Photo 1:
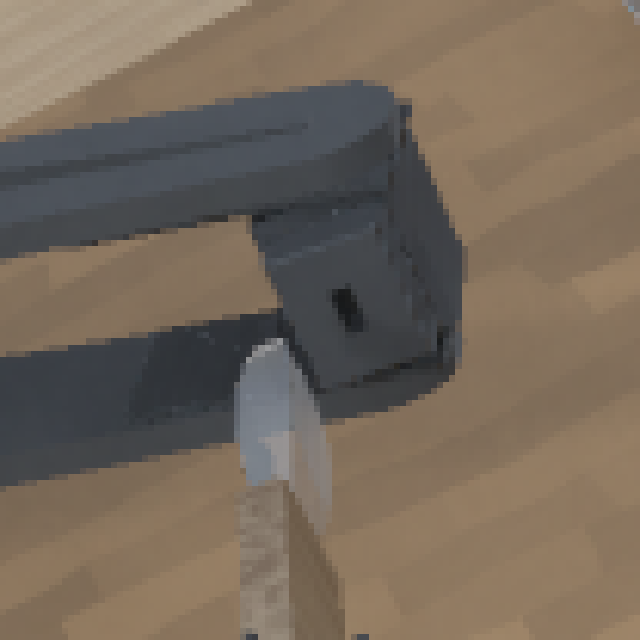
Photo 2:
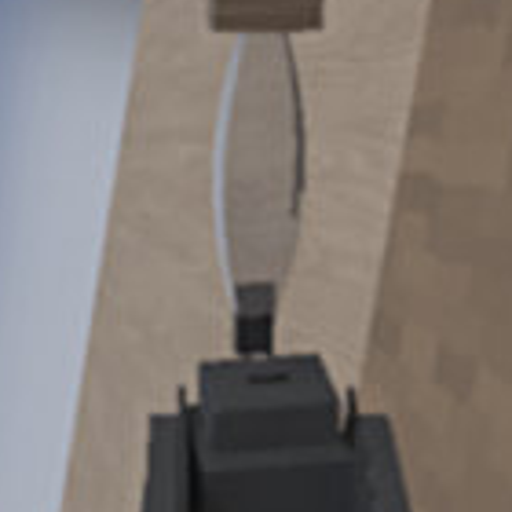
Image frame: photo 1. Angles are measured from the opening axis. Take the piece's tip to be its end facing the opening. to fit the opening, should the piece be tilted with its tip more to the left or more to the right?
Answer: right
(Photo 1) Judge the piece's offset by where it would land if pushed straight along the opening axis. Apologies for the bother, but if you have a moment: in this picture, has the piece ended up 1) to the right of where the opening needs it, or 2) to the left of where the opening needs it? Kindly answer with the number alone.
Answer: 2
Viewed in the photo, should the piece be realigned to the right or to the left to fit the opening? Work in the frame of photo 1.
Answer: Right
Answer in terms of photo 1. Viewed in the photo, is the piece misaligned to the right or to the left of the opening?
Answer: Left
